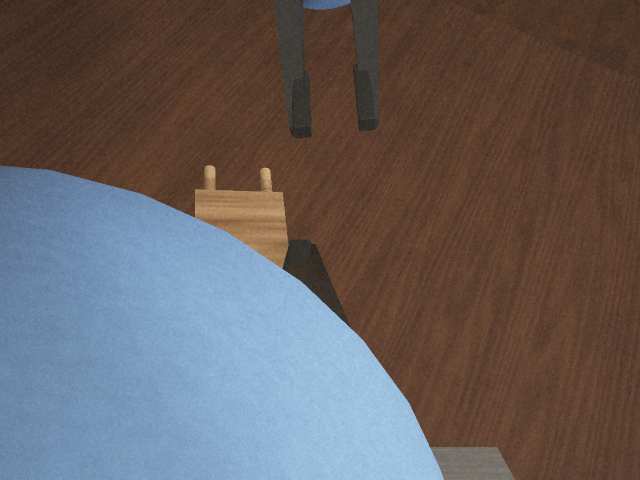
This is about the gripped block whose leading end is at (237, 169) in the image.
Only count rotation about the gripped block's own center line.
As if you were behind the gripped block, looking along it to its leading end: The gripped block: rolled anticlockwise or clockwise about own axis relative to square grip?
clockwise

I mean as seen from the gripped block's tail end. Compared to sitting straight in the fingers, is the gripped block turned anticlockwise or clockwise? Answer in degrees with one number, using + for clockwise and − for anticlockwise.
11

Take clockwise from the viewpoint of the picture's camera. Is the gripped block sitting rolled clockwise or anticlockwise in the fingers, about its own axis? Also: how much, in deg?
11° clockwise

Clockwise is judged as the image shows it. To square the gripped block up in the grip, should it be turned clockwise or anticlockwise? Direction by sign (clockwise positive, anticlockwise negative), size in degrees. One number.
-11
